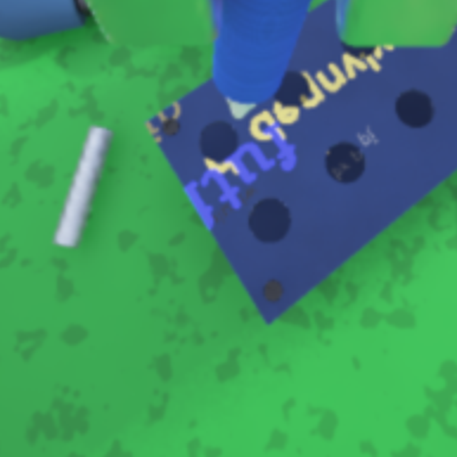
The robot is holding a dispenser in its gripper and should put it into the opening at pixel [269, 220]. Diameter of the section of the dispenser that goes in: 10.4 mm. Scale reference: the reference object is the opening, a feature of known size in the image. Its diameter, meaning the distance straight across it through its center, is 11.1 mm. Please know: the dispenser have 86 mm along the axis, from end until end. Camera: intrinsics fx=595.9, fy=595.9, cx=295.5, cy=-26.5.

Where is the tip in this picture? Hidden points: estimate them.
[238, 114]
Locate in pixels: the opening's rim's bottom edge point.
[269, 243]
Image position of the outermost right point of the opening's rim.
[291, 220]
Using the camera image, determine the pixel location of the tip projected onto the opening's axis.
[260, 202]
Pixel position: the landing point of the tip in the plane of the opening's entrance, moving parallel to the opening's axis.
[252, 150]
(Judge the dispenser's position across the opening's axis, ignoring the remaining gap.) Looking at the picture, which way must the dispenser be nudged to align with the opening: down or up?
Down
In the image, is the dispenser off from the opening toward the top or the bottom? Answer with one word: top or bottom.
top
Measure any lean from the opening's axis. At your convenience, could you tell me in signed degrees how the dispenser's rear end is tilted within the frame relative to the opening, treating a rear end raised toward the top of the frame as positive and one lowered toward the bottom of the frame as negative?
+3°
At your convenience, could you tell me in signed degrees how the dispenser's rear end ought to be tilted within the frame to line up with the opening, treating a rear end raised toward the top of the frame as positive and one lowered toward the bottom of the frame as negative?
-3°
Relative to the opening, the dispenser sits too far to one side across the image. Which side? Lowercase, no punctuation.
left
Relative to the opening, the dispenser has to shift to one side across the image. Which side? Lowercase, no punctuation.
right
